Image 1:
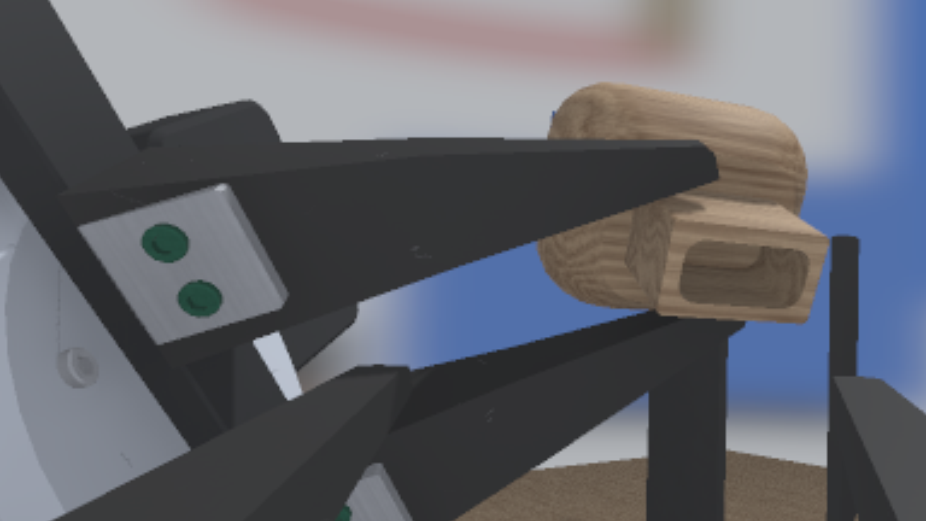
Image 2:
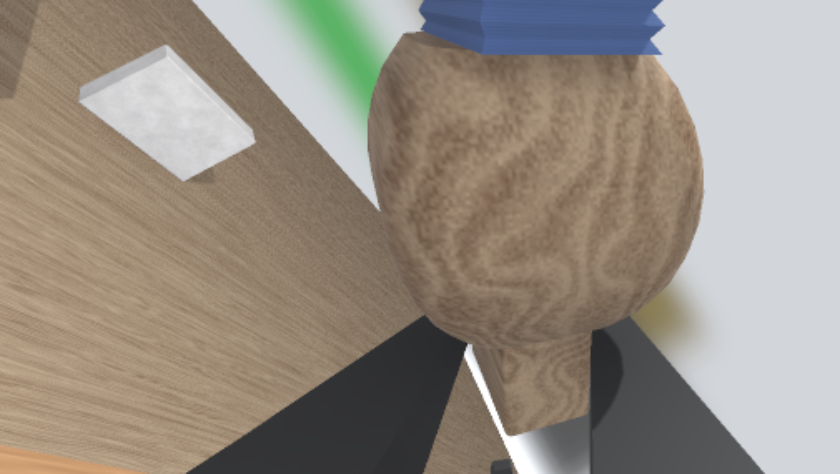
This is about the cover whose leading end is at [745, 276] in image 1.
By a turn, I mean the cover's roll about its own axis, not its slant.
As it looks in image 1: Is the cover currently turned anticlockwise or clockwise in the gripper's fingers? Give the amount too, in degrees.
25° clockwise
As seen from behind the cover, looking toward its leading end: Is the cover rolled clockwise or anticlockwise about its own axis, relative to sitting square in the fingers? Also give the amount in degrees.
25° anticlockwise
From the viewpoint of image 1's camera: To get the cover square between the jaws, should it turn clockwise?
no
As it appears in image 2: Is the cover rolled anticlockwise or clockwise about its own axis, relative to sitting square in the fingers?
anticlockwise
